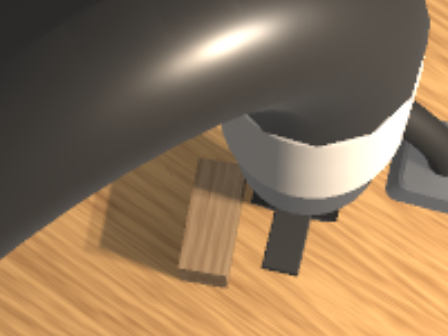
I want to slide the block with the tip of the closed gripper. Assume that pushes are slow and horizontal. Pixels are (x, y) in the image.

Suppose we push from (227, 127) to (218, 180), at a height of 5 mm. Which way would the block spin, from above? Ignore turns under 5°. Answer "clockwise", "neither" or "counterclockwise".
neither
